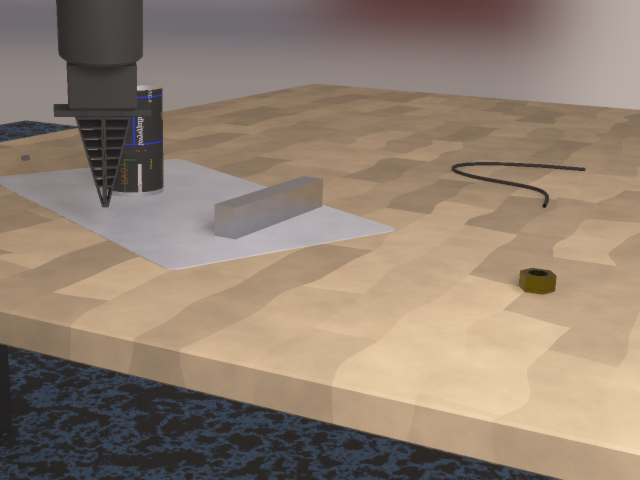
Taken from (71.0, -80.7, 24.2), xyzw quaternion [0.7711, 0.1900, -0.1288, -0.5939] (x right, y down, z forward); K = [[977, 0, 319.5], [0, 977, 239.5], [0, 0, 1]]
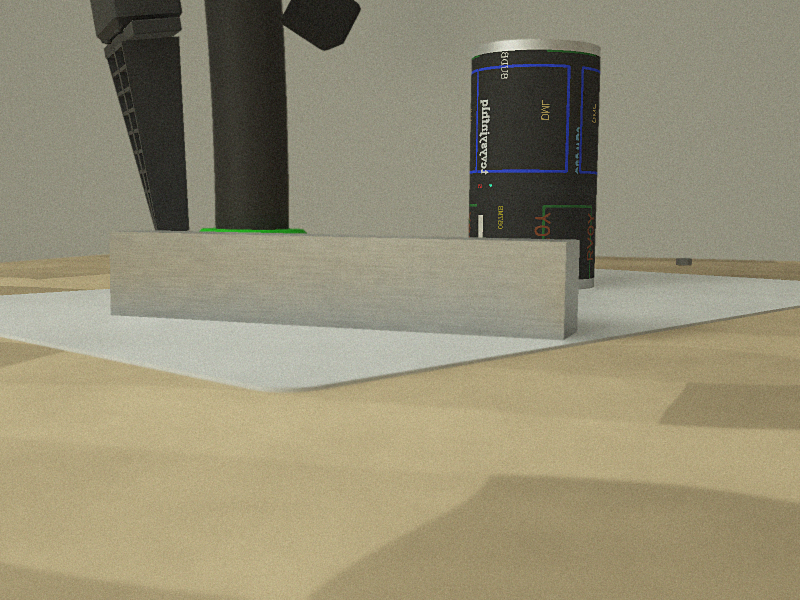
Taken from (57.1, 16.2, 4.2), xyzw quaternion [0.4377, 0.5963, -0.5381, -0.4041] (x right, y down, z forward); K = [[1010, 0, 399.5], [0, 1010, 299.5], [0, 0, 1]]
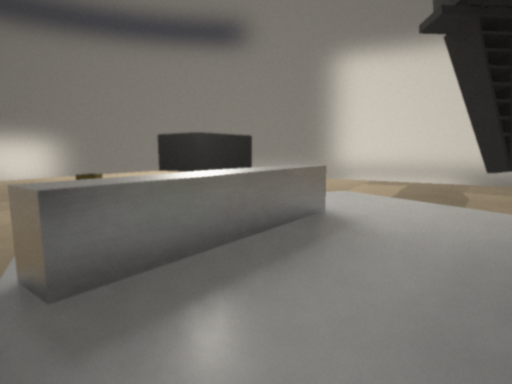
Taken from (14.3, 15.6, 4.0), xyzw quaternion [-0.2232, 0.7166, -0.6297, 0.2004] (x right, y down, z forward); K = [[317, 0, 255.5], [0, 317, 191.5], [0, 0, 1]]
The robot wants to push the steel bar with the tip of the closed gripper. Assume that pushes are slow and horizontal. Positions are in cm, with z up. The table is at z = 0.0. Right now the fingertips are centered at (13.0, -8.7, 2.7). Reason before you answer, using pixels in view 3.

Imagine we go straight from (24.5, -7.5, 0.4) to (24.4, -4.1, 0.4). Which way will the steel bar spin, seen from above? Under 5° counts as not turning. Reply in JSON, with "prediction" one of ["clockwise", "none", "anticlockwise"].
Center of mass: (227, 202)
Path: (317, 197) to (298, 203)
The line of the push goes through the center of mass.
That leaves almost no lever to turn it.
Answer: {"prediction": "none"}
